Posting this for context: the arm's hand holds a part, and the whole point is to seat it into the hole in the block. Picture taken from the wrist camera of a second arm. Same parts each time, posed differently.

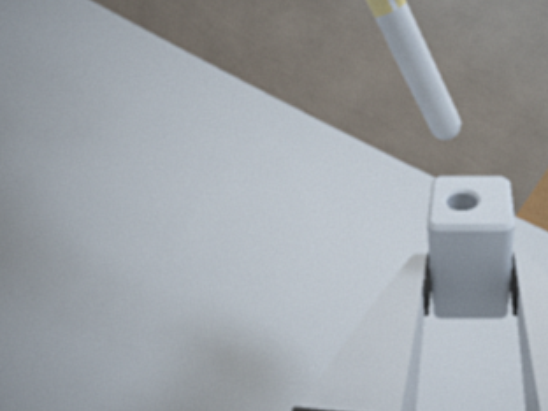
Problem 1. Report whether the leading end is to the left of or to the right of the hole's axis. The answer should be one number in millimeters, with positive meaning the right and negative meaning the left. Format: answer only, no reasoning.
-2.8
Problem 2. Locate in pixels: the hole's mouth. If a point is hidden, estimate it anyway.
(462, 199)

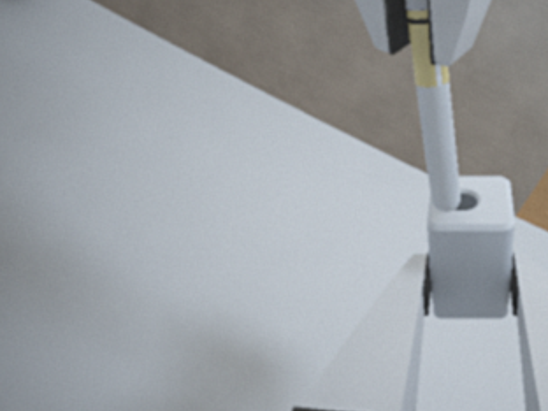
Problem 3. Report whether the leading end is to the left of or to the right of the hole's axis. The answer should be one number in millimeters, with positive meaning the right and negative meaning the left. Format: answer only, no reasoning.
-4.4
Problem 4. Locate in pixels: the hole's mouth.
(462, 199)

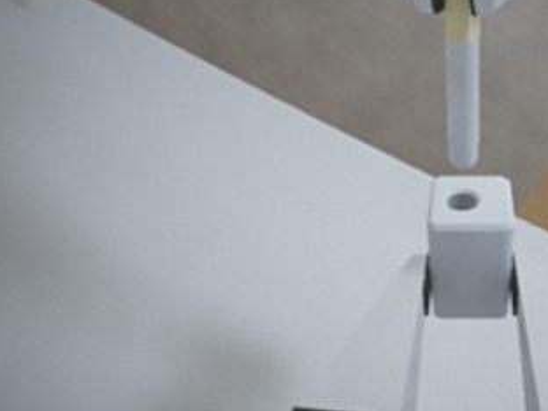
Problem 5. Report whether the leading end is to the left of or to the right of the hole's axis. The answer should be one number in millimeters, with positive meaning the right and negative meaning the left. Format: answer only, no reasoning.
0.5
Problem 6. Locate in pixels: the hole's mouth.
(462, 199)

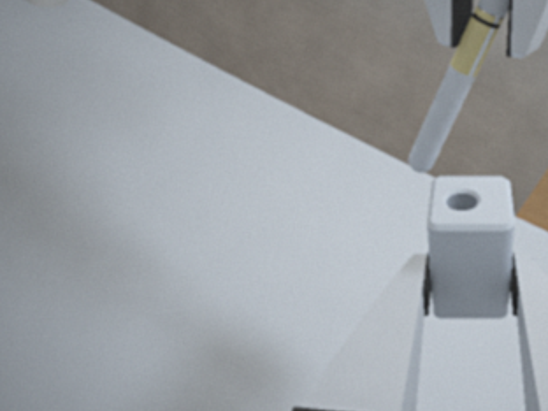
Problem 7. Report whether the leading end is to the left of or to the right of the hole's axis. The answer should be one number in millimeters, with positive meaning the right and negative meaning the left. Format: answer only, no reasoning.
-13.9
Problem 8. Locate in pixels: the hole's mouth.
(462, 199)

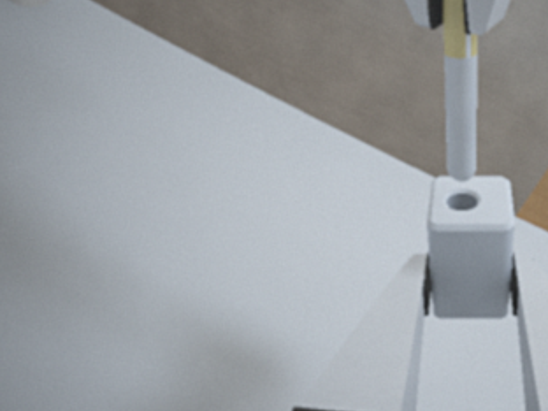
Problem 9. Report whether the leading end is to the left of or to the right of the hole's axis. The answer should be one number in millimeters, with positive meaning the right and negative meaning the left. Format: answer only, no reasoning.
0.0
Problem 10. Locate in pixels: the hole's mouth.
(462, 199)
